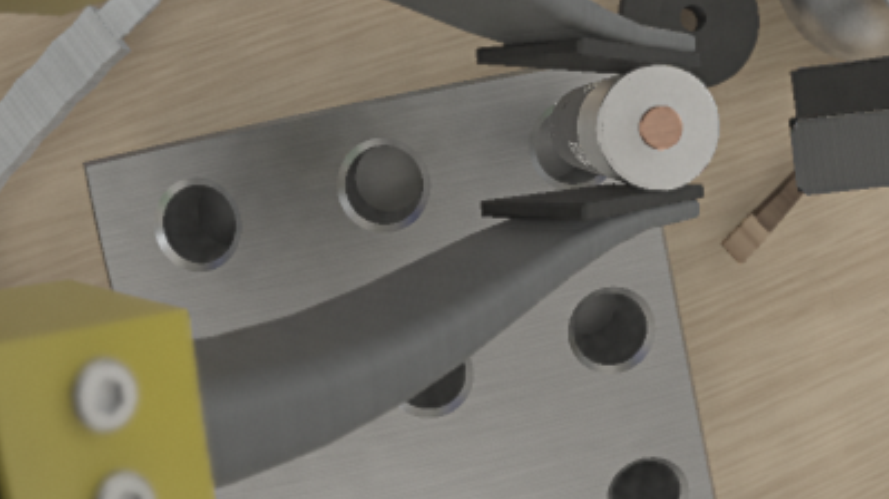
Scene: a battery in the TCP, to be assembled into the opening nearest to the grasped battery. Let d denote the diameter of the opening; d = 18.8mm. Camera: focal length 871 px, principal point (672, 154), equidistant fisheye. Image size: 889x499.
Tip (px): (591, 127)
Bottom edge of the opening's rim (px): (574, 184)
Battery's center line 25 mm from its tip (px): (611, 127)
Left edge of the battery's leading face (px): (549, 127)
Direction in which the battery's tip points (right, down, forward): [-0.24, -0.03, 0.97]

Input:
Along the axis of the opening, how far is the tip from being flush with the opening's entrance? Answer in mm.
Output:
Can't tell exactly when looking along the axis: roughly 4 to 26 mm. A side view would settle it.
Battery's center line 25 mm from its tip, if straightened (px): (616, 126)
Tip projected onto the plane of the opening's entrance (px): (574, 127)

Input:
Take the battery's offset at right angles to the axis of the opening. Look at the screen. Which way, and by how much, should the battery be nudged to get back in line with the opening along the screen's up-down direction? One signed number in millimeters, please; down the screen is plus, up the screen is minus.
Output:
+4 mm

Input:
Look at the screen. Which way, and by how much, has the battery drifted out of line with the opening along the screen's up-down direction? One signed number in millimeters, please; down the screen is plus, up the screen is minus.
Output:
-4 mm

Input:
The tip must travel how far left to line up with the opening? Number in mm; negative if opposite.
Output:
0

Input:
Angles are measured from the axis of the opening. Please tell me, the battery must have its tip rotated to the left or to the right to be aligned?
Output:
To the left.

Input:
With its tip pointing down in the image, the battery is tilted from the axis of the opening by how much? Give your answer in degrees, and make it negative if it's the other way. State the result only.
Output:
0
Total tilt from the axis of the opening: 2°
